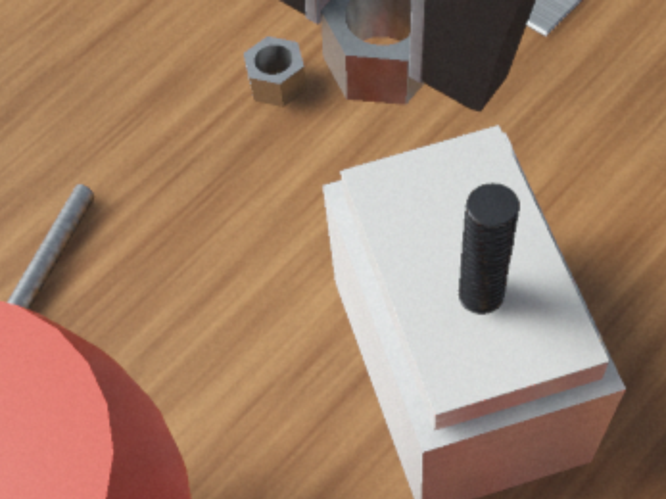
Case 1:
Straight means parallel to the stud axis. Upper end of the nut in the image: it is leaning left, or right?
right

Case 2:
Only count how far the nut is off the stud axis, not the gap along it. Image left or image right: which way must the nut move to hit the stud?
Image right

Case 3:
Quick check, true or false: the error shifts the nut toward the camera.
False

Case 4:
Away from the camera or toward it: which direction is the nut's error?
Away from the camera.

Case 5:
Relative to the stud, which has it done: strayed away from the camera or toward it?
away
